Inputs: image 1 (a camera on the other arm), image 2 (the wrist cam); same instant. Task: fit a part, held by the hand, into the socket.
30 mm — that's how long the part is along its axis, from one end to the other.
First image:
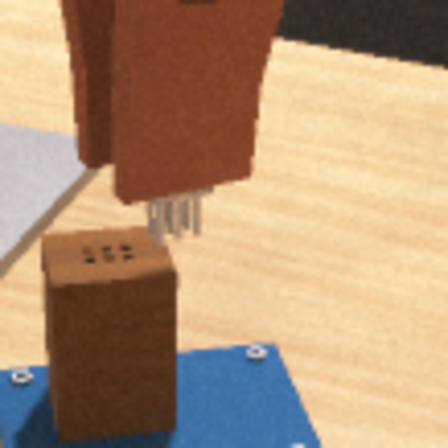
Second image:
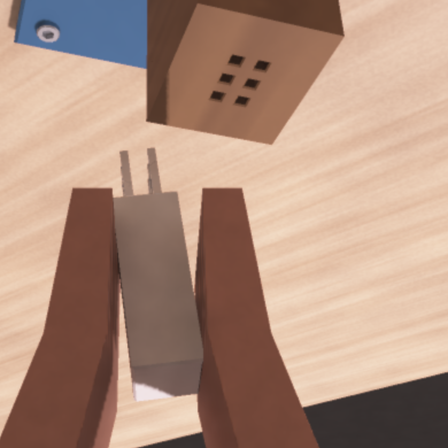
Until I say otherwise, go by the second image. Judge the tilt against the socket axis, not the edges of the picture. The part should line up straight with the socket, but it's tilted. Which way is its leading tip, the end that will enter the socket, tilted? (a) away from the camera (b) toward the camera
b
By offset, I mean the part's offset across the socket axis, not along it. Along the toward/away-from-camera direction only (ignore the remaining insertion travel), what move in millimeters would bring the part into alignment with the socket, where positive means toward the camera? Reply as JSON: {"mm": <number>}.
{"mm": 6.1}
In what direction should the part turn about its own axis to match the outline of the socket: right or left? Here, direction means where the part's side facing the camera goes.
right
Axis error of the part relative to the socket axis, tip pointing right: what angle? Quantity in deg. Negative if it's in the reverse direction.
-7
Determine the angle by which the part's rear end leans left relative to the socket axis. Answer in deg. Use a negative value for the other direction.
-7
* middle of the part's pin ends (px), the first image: (174, 235)
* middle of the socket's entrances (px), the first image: (107, 253)
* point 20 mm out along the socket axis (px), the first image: (105, 154)
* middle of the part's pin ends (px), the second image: (137, 167)
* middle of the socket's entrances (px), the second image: (238, 81)
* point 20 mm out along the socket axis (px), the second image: (247, 210)
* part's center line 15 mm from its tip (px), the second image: (151, 267)
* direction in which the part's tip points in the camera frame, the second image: [-0.13, -0.87, 0.48]
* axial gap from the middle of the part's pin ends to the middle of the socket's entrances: 0.87 cm
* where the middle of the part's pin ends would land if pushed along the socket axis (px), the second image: (138, 115)
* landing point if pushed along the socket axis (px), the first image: (173, 278)
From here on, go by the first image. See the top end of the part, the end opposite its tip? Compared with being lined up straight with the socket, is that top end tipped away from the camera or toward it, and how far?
Away from the camera, 7 degrees.
